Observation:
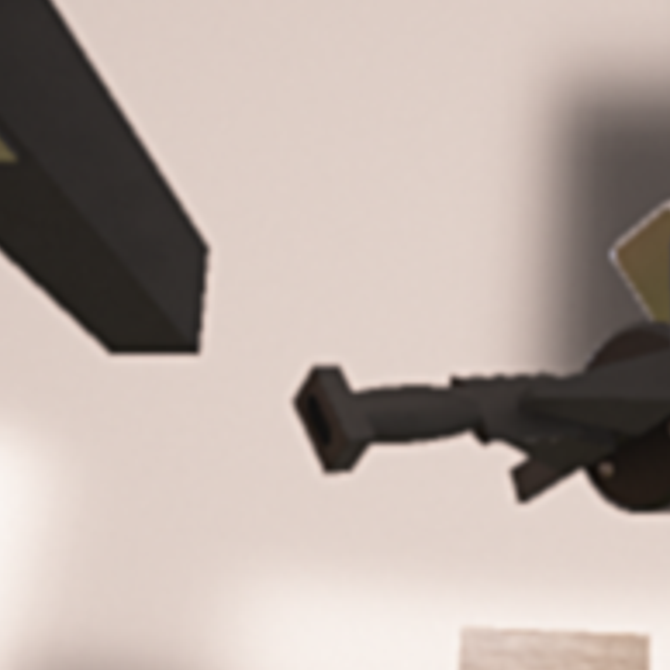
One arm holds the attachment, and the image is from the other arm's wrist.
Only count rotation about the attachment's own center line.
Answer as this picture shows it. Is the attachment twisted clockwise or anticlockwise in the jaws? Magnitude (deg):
11.9° anticlockwise

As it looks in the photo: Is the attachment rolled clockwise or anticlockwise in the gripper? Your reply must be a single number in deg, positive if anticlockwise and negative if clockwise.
+11.9
